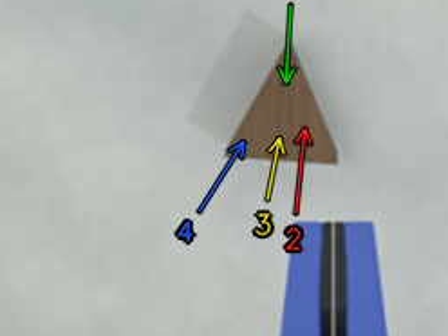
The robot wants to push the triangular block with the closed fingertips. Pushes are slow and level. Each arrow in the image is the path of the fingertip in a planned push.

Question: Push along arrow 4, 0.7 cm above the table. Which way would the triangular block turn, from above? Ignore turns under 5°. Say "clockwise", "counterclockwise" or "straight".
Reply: clockwise
